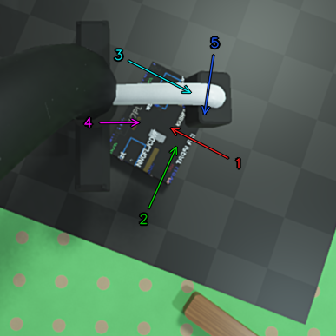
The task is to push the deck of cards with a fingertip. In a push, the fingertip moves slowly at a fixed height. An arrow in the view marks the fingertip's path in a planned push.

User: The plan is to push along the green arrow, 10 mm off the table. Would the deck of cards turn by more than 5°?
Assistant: Yes
